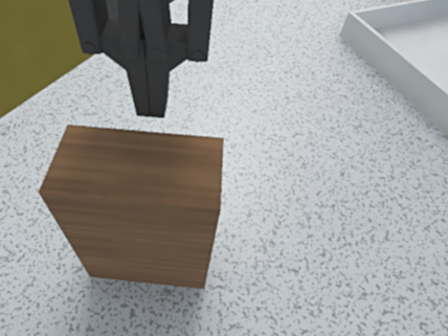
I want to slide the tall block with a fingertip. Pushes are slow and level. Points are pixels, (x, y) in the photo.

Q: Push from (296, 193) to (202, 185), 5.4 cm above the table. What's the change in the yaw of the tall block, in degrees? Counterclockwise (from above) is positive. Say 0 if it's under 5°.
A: 16

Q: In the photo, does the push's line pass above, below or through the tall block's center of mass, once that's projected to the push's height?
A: Above it

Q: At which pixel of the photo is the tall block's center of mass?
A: (145, 218)

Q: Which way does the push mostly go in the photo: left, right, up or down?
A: left
